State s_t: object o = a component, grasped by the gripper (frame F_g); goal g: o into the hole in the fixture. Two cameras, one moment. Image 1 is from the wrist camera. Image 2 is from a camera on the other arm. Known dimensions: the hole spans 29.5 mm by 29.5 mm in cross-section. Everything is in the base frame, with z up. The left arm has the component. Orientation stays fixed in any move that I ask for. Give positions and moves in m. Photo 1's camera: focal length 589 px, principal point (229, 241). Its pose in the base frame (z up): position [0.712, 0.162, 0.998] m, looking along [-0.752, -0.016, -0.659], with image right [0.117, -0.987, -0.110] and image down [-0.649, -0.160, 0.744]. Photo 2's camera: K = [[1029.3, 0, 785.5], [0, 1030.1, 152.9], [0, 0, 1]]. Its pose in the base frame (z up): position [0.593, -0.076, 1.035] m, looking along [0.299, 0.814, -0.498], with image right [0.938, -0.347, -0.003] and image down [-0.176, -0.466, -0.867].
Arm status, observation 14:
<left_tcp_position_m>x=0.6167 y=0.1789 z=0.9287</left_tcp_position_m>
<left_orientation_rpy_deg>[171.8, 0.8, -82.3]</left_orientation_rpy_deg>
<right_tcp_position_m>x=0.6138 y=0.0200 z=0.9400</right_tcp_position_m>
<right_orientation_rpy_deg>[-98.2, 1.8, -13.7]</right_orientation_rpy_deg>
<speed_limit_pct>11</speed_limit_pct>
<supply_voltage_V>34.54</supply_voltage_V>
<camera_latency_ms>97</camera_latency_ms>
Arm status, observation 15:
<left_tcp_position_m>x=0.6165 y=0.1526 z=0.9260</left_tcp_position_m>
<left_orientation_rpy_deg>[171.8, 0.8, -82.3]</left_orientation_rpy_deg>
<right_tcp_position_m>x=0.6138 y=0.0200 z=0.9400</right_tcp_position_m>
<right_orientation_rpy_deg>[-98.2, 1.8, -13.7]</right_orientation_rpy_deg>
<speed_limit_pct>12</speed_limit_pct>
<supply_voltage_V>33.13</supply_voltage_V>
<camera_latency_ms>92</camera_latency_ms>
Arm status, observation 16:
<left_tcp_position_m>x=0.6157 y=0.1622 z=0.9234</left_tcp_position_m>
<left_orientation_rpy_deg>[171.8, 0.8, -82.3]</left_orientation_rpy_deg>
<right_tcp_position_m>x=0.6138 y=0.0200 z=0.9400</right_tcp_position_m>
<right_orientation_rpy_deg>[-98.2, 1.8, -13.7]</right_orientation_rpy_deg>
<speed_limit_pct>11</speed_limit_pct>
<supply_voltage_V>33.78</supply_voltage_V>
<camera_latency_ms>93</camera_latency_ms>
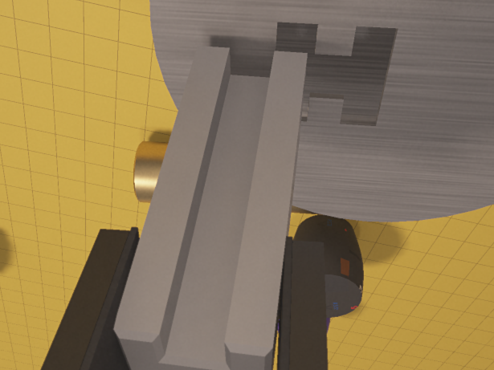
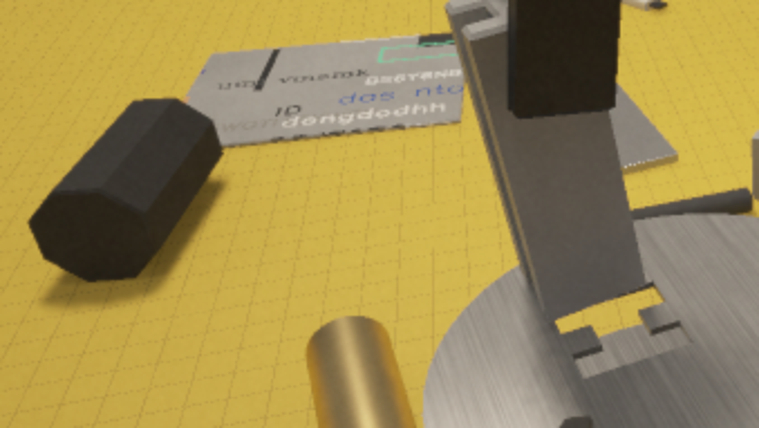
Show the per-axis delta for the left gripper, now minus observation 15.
x=-0.0008 y=0.0096 z=-0.0026

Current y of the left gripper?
0.1622 m

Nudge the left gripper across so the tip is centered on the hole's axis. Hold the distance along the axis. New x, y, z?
x=0.6217 y=0.1425 z=0.9234
